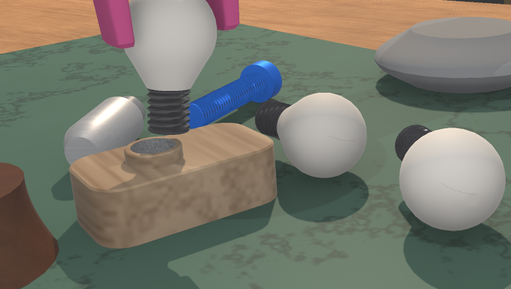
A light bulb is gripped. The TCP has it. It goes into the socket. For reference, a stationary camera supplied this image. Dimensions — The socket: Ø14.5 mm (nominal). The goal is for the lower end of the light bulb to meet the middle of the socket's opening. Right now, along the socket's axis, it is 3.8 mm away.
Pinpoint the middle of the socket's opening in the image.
(153, 145)
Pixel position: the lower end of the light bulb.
(168, 130)
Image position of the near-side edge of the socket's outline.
(153, 153)
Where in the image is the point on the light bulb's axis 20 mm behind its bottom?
(168, 68)
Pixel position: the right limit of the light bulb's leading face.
(189, 130)
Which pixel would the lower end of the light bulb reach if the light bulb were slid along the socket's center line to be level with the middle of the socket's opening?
(169, 141)
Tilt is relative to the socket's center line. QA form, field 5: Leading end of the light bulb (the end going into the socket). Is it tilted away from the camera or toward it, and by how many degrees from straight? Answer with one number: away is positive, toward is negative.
-6°
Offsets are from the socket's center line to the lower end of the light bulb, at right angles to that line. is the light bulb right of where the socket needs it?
yes
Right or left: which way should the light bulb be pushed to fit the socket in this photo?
It should be pushed to the left.
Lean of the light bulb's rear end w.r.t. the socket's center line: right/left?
right
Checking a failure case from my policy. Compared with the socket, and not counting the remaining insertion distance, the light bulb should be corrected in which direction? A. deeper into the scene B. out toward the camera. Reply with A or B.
B
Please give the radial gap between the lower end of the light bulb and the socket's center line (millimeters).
6
